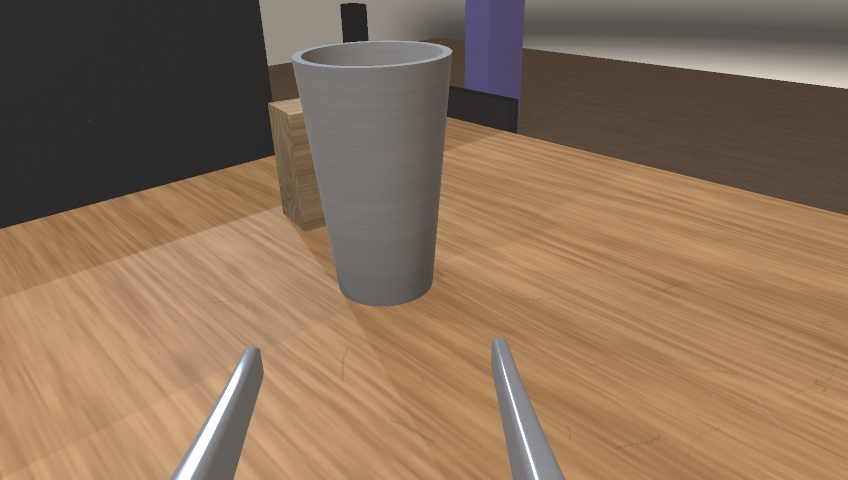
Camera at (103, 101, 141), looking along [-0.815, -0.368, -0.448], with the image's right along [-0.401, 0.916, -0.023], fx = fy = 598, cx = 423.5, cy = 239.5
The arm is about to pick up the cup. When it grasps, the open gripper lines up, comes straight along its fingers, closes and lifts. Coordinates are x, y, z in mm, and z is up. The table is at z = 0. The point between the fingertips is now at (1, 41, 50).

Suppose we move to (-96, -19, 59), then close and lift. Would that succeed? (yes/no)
no
